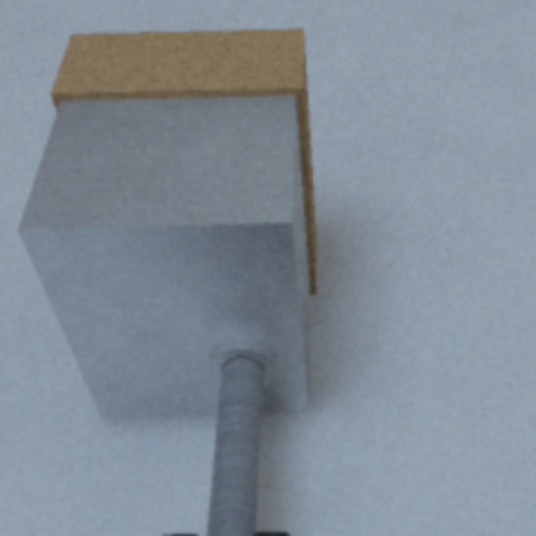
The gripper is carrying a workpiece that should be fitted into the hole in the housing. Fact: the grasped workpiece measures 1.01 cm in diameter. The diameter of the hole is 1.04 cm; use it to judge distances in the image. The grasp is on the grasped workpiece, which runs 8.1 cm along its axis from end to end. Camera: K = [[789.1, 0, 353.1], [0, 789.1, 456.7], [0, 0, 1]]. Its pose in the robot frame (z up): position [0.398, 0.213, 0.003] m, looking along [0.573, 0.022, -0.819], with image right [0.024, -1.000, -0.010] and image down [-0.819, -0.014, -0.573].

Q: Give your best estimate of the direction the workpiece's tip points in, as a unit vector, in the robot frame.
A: [1.00, 0.05, 0.00]

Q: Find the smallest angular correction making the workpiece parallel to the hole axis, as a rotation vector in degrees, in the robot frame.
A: [0, 0, 0]

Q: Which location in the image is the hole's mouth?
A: x=243, y=371

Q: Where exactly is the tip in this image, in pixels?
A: x=243, y=372

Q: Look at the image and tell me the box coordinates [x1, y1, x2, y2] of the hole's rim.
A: [221, 357, 265, 385]

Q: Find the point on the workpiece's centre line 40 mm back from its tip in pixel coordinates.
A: x=232, y=516

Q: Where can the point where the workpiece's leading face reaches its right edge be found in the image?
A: x=264, y=374

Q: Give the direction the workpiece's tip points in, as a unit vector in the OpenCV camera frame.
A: [-0.02, -0.82, 0.57]

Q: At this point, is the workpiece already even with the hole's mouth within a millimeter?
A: yes

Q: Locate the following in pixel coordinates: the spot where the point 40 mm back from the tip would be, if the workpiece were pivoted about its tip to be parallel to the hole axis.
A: x=232, y=516

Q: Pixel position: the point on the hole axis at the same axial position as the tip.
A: x=243, y=372

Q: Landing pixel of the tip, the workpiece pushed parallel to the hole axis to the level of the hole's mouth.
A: x=243, y=371
